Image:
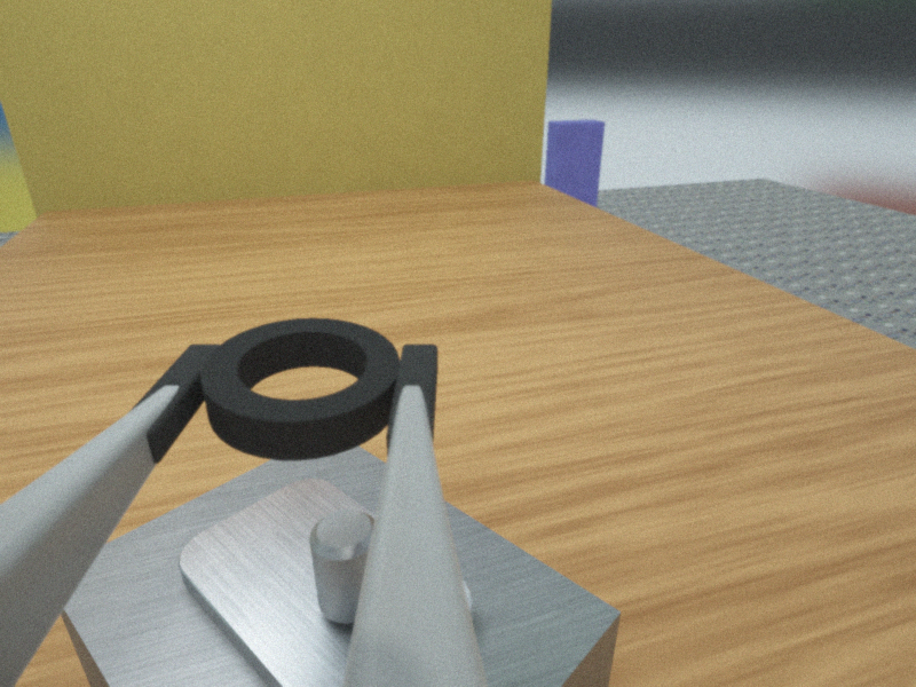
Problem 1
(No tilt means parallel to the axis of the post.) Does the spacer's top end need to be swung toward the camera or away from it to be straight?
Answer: The top end needs to be swung away from the camera.

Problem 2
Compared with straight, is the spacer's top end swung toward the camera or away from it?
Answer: The top end is swung toward the camera.

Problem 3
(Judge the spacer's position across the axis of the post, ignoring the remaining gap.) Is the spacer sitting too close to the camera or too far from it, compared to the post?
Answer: Too far

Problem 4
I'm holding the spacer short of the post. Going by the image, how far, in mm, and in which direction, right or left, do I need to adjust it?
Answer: 5.0 mm, right

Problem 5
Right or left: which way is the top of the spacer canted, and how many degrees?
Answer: Right, 2 degrees

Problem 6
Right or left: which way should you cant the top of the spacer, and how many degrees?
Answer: Left, 2 degrees
